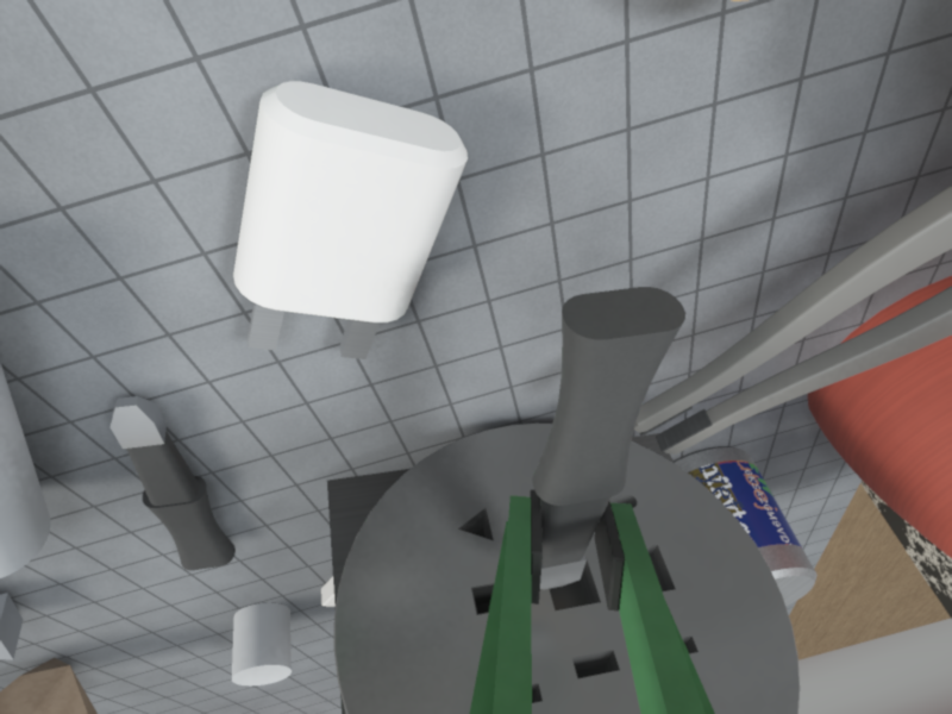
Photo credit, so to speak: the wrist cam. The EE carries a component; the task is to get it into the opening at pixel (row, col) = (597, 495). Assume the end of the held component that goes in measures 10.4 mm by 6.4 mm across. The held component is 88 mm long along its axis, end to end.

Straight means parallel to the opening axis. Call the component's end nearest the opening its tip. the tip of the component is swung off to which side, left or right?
right
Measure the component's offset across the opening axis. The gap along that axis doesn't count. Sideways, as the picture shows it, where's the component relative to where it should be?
Too far right
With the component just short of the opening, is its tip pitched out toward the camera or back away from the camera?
Out toward the camera
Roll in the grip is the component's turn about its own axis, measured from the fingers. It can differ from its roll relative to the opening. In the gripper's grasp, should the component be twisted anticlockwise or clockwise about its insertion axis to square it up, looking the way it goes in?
Clockwise
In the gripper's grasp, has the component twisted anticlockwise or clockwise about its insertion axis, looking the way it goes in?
Anticlockwise
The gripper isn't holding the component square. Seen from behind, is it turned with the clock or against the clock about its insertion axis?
It's turned against the clock.
